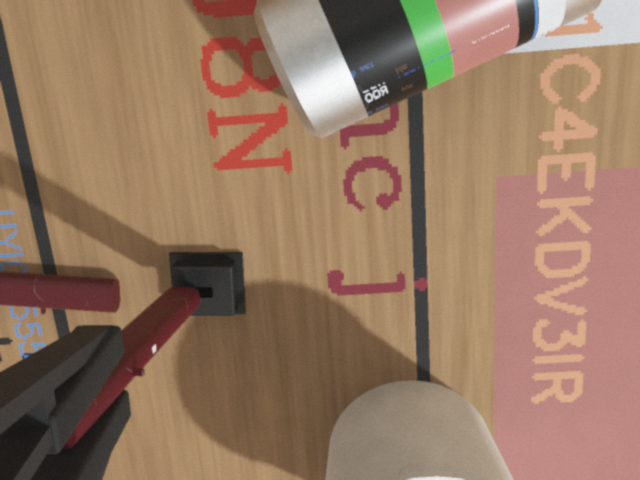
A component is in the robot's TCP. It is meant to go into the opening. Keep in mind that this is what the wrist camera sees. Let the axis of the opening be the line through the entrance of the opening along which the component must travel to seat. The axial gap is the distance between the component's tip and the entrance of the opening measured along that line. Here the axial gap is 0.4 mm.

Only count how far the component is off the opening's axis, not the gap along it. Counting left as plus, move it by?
-4 mm

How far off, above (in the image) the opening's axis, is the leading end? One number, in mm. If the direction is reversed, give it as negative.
0

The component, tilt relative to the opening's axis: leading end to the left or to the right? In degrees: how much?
Right, 5°

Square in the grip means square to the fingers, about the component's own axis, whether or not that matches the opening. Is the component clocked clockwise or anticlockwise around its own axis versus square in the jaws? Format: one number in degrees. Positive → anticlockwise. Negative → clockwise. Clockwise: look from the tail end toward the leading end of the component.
0

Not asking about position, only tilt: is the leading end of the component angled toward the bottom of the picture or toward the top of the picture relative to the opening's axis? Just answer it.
Down

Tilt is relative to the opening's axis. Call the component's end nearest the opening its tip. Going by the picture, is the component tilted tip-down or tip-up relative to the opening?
tip-down
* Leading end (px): (188, 292)
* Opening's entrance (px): (202, 292)
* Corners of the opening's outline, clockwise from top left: (192, 286), (212, 286), (213, 297), (193, 297)
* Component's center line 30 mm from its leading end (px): (143, 337)
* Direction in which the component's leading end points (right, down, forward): [0.12, -0.25, 0.96]
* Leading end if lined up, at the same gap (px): (202, 292)
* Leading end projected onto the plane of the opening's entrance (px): (189, 291)
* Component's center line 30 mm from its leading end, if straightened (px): (154, 343)
